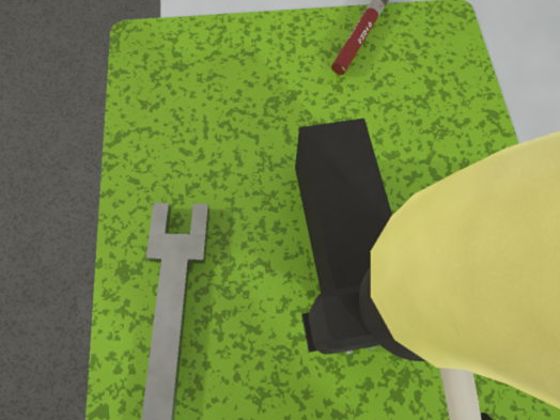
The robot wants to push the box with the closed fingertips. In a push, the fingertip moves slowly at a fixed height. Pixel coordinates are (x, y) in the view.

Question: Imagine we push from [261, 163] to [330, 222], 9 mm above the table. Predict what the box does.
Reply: It slides, and turns clockwise by about 30° (seen from above).
